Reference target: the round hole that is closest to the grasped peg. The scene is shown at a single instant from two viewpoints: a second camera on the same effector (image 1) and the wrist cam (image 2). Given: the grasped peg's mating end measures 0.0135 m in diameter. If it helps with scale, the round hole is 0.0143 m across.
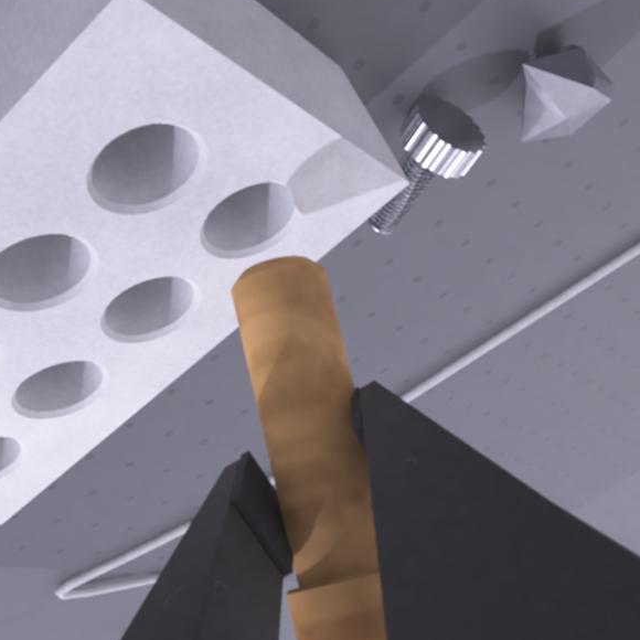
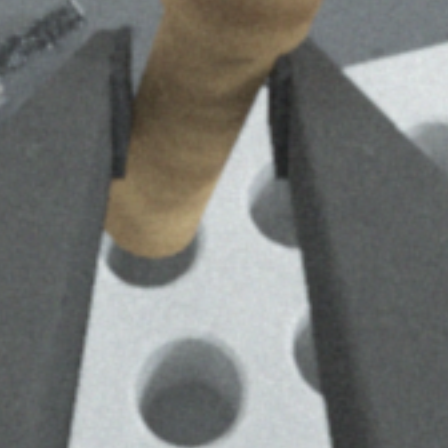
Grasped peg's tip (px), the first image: [275, 269]
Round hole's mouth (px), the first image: [252, 222]
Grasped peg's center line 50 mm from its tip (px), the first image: [361, 628]
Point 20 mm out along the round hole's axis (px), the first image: [306, 331]
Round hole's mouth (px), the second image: [149, 237]
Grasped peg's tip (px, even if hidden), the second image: [145, 219]
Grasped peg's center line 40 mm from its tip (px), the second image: [226, 19]
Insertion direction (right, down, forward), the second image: [0.00, 0.52, 0.85]
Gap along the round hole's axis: 10 mm
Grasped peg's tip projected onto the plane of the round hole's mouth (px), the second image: [147, 244]
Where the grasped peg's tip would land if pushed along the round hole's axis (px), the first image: [250, 217]
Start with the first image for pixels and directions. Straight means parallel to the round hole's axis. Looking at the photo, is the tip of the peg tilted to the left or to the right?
To the right.
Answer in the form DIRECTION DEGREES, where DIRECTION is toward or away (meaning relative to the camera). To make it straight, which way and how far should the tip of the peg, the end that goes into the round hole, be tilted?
away 15
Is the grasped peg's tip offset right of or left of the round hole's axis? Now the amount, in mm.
0 mm
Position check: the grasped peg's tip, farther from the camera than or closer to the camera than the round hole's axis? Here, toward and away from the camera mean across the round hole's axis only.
Closer
